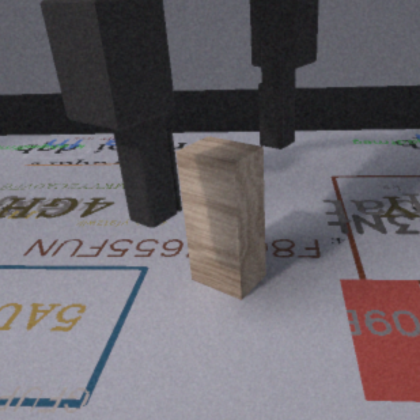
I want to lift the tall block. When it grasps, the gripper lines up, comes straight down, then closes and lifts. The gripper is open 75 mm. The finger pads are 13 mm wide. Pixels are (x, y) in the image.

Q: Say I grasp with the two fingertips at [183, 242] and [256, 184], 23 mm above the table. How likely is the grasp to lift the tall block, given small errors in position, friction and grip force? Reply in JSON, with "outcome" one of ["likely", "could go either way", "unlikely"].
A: {"outcome": "unlikely"}
